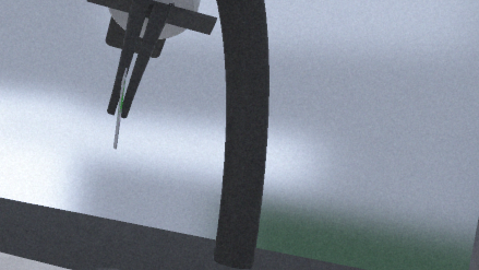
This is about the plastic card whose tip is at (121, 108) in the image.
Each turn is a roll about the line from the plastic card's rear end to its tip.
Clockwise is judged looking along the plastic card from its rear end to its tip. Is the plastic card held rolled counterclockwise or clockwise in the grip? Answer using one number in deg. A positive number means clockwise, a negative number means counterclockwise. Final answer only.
+10
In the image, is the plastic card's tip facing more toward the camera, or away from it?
toward
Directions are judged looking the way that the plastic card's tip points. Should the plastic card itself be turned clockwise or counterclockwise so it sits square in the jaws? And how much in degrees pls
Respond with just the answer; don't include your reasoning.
counterclockwise, 10°
